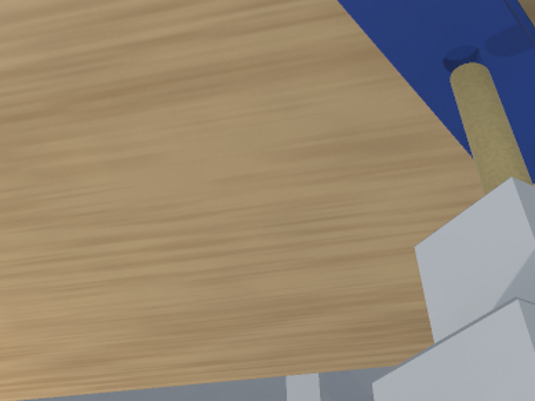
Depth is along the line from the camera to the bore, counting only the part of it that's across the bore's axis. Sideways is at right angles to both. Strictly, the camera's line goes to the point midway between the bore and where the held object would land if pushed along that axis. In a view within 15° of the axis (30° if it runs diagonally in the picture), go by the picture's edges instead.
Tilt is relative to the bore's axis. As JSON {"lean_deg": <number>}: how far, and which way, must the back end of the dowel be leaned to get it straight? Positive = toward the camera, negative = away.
{"lean_deg": -6.4}

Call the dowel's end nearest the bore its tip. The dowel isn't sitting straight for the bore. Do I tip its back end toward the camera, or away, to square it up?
Away

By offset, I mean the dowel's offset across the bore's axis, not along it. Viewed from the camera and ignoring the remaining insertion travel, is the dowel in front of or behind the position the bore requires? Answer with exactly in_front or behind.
behind

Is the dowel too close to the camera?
No.

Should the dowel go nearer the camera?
Yes
